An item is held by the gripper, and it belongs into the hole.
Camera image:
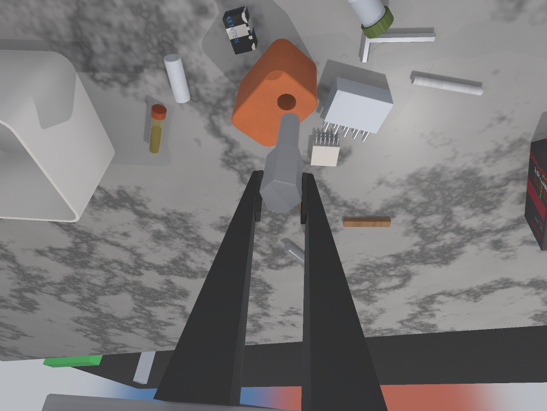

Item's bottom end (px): [290, 122]
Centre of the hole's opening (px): [286, 102]
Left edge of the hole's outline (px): [277, 101]
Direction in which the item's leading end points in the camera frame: [0.09, -0.63, 0.77]
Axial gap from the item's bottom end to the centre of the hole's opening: 22.1 mm
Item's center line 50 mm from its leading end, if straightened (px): [285, 186]
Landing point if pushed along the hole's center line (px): [291, 100]

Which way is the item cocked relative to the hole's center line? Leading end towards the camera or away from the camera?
Away

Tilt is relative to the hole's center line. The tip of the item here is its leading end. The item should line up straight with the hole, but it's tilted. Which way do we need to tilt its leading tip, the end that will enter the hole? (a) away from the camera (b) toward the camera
b

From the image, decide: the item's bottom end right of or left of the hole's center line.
Right

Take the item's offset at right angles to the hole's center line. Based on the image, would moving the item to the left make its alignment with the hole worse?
No

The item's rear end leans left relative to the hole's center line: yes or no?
Yes

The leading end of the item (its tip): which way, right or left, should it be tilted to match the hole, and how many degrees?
Left, 2°

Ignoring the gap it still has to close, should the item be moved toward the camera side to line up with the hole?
No

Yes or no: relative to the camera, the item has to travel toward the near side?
No
